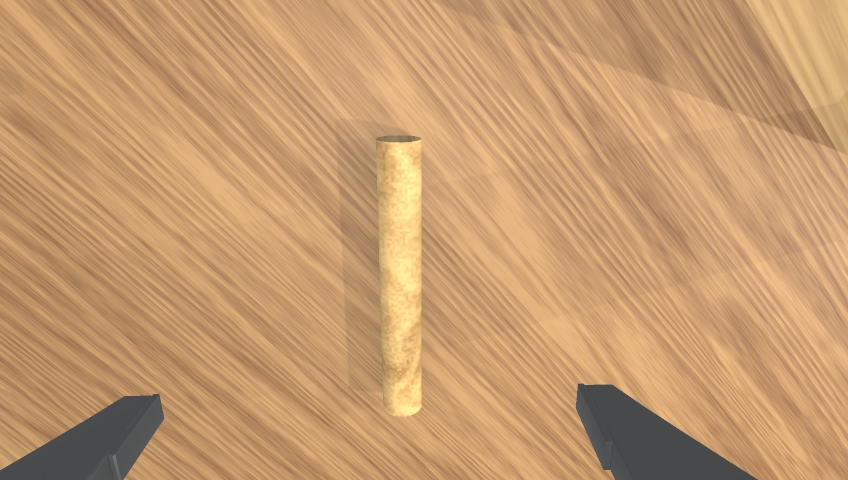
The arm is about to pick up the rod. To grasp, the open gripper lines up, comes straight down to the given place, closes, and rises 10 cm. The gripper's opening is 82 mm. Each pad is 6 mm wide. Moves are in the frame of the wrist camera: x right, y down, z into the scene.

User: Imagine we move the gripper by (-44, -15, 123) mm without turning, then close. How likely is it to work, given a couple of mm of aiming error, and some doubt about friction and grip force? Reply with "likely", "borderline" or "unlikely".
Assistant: unlikely

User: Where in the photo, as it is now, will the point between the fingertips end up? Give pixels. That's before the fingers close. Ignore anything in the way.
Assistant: (293, 280)
